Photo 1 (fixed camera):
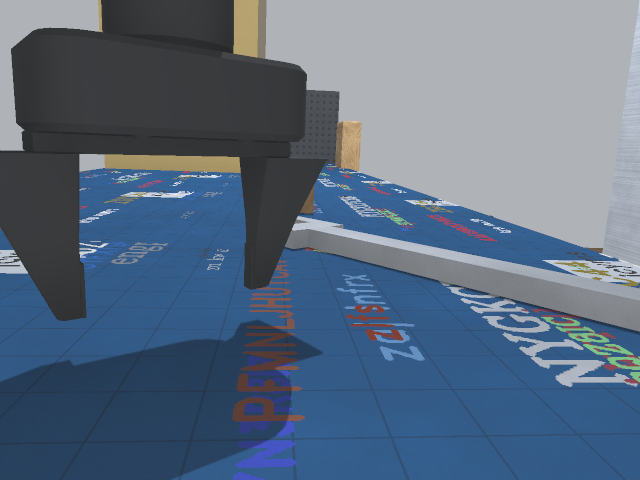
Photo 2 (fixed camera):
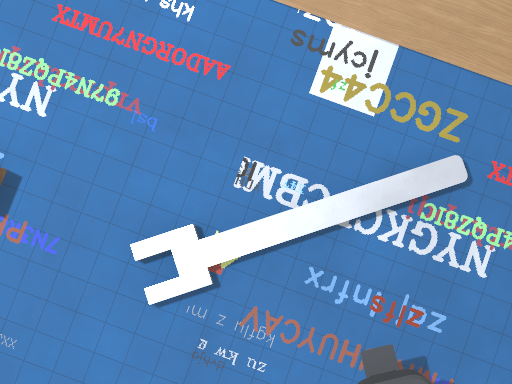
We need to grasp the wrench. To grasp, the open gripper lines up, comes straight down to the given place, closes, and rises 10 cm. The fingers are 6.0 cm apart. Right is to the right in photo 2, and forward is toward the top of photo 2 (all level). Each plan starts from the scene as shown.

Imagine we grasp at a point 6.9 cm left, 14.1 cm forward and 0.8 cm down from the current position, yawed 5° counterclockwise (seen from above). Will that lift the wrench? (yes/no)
yes

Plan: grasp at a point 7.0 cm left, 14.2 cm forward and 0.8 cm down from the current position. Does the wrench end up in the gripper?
Yes

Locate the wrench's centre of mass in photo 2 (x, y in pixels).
(287, 225)

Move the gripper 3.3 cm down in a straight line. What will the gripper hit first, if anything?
The table

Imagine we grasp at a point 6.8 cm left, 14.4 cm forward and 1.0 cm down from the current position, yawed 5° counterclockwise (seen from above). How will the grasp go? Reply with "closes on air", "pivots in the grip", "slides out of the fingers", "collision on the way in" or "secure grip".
secure grip

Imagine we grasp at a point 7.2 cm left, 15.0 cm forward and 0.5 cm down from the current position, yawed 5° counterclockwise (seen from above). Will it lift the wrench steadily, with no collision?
Yes.

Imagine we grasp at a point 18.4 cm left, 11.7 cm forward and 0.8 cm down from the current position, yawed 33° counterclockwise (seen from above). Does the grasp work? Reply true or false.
false

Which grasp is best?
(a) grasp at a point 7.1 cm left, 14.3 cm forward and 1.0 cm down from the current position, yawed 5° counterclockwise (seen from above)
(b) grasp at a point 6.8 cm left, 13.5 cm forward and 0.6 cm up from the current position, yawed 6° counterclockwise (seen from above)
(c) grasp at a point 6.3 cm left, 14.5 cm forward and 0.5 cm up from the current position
(a)

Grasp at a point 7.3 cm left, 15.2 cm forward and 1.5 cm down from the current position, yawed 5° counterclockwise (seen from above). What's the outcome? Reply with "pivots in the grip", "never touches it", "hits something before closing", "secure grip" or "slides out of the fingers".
hits something before closing

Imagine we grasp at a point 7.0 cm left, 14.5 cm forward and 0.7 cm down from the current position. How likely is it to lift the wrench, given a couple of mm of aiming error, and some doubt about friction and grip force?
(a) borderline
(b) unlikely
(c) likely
c
